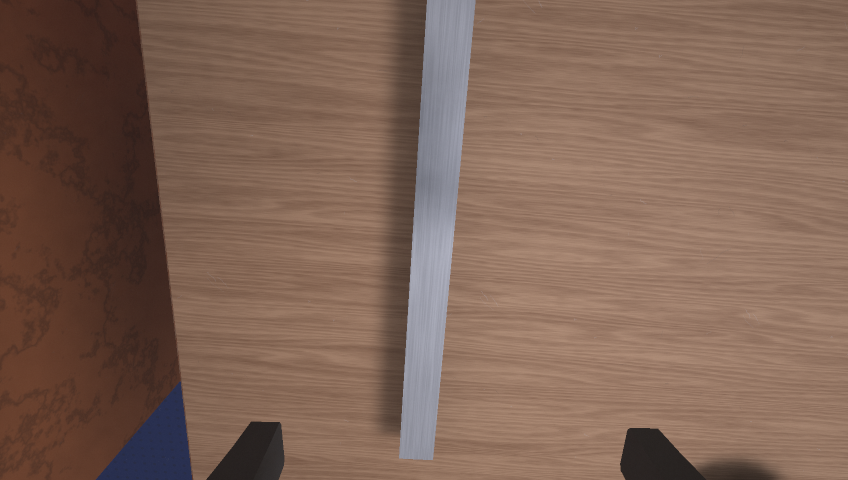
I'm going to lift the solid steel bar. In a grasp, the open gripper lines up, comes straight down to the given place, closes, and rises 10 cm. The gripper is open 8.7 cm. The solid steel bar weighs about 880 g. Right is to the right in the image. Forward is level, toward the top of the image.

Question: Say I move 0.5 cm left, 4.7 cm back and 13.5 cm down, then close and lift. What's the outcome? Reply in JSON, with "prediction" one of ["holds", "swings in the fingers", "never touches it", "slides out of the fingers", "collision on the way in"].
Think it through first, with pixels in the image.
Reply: Open fingertips: [354, 330] and [501, 333]
Their height above the table: 1.1 cm
Way in: clear.
The fingers overlap it by 0.9 cm from their tips.
Width at the pads: 2.1 cm
Once gripped, the pads press on it head-on.
Weight: about 880 g
Center of mass: [430, 262], 4.4 cm horizontally from the middle of where it's gripped
That's more twist than the pads can resist.
Answer: {"prediction": "swings in the fingers"}

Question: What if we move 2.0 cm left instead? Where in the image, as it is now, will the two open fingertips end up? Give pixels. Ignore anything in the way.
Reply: [205, 441] and [547, 447]

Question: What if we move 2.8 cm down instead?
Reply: [310, 373] and [584, 378]

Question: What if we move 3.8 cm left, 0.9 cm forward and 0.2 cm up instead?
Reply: [117, 418] and [476, 424]

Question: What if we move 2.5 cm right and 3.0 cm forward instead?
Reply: [378, 336] and [750, 343]

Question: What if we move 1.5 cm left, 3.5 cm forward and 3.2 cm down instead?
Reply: [252, 266] and [541, 272]

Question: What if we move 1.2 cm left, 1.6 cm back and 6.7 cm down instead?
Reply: [308, 350] and [518, 354]

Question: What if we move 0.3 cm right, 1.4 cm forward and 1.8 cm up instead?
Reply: [265, 451] and [688, 457]

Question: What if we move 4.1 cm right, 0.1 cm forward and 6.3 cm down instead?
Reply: [436, 317] and [657, 321]
